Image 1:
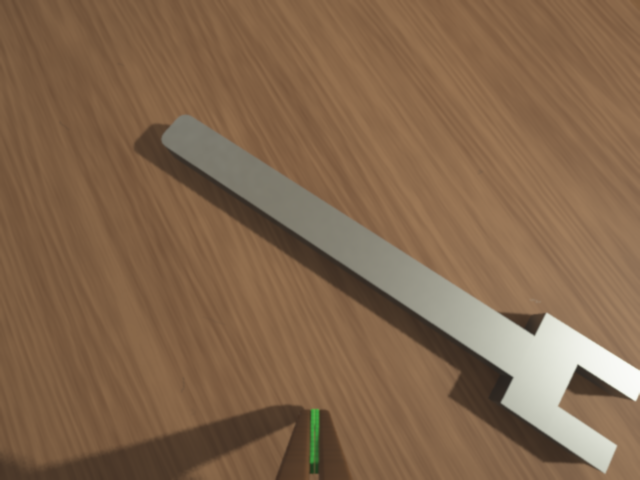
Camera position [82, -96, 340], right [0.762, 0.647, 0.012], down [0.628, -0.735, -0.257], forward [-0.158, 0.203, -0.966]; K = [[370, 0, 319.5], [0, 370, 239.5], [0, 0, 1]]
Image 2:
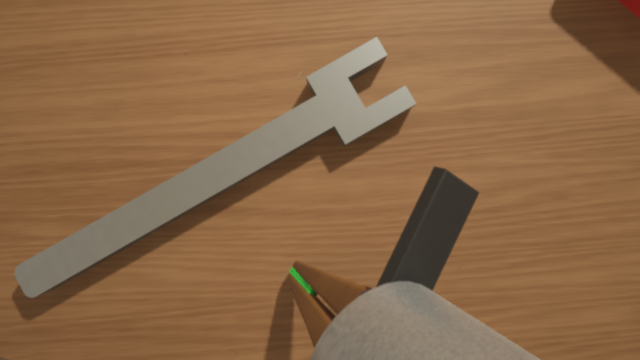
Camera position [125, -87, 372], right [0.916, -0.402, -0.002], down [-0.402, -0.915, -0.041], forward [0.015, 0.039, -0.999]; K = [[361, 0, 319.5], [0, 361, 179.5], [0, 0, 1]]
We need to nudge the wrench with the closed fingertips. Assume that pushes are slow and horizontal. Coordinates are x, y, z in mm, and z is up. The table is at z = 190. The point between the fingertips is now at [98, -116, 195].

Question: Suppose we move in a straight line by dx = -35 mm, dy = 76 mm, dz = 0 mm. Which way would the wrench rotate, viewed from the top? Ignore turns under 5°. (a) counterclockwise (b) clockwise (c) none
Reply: b

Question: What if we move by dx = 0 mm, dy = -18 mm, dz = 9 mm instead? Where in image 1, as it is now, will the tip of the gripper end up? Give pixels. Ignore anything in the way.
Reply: [278, 465]

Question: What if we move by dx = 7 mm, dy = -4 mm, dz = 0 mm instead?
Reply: [323, 436]
